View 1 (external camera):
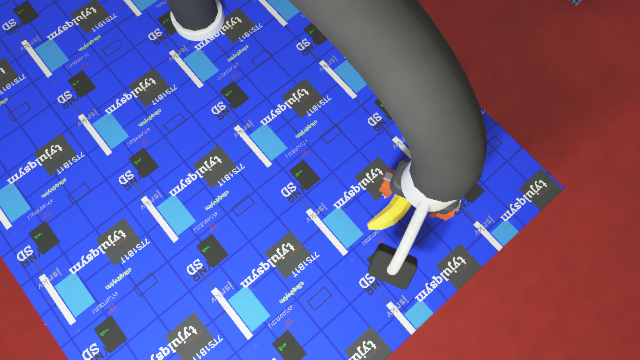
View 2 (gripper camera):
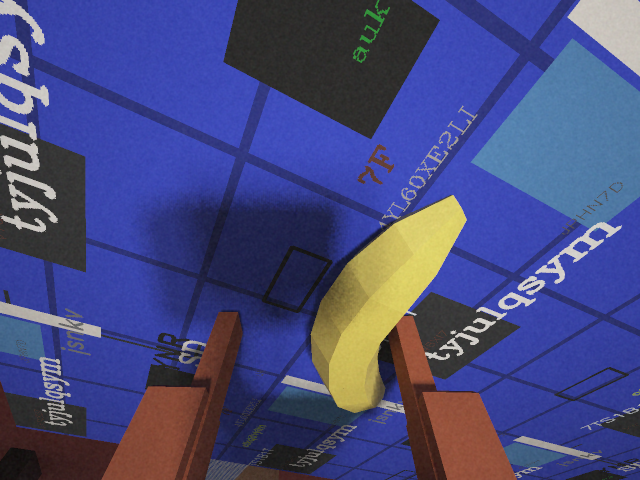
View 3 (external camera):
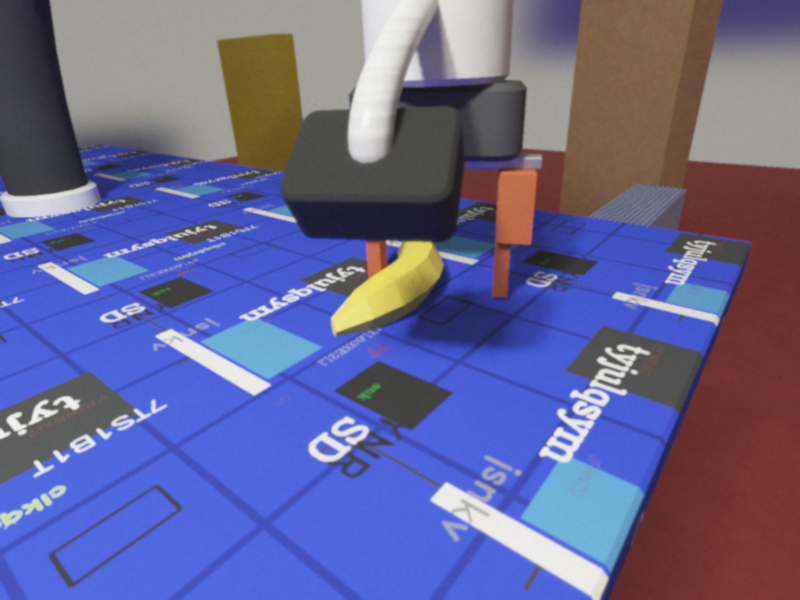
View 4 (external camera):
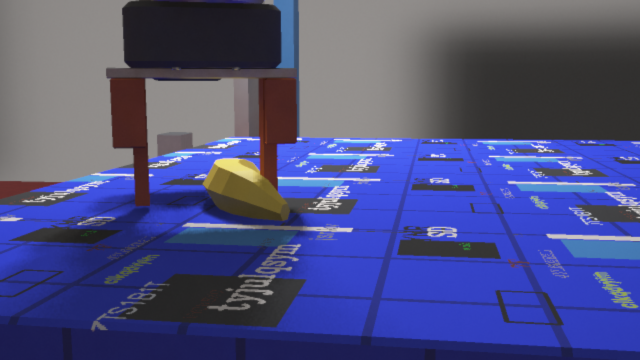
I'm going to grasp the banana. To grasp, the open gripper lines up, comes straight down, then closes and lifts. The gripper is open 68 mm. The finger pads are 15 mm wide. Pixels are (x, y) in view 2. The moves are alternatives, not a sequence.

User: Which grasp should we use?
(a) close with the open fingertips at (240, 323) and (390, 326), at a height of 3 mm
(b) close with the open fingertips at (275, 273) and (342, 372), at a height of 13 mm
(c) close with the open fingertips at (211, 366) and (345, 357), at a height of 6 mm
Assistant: (a)

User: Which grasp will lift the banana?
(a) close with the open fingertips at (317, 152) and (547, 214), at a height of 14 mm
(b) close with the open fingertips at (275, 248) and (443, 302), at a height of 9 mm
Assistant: (b)

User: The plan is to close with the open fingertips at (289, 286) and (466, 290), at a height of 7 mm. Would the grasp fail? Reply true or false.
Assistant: false

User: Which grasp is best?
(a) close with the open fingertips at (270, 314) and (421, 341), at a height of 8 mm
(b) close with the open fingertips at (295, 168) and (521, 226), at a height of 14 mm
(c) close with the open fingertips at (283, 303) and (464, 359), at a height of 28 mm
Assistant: (a)

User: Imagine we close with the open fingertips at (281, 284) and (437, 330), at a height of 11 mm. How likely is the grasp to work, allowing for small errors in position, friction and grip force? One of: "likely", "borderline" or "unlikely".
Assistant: borderline
